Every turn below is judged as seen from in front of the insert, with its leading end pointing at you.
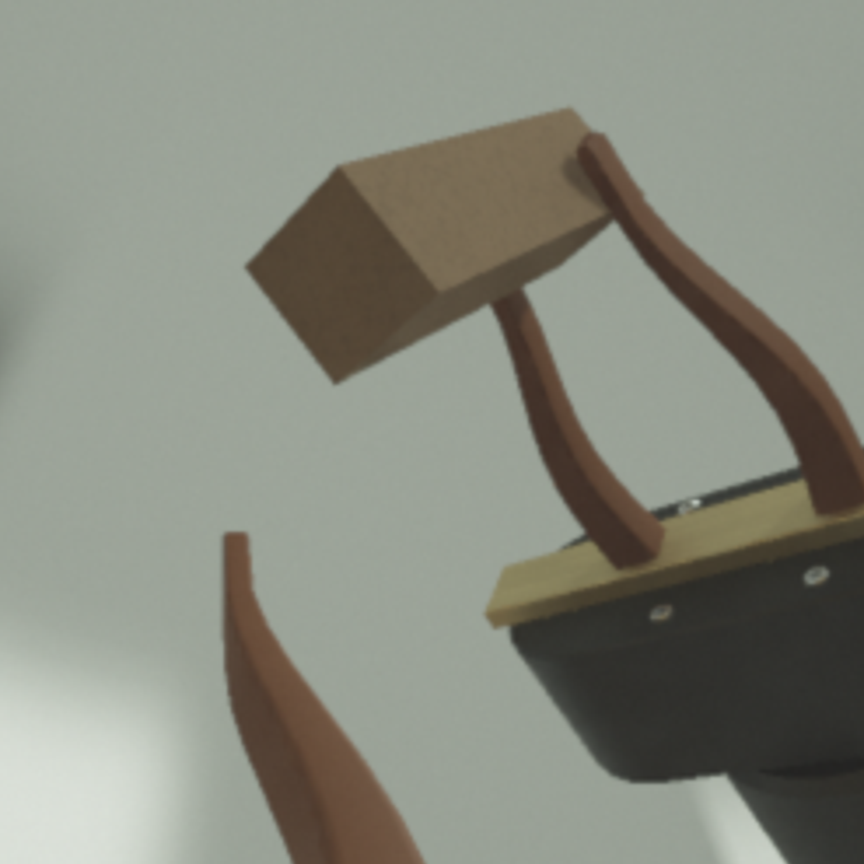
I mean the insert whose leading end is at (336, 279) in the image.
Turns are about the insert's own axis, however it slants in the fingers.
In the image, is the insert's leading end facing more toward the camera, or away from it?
toward
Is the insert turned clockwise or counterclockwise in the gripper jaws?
counterclockwise
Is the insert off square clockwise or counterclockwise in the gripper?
counterclockwise
